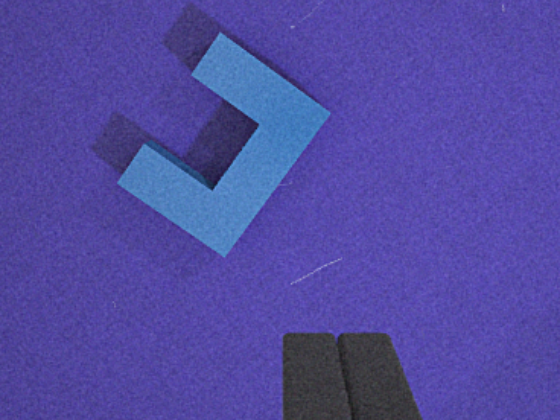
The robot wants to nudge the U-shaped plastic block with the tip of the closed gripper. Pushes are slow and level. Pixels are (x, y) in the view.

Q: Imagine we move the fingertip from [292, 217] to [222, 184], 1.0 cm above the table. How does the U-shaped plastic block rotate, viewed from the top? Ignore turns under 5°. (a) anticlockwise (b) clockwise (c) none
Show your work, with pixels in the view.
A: In the view, it goes mostly left.
The center of mass is at [231, 152].
The push's line passes below the center of mass.
Pushing left, below the center of mass, turns it clockwise.
Answer: b
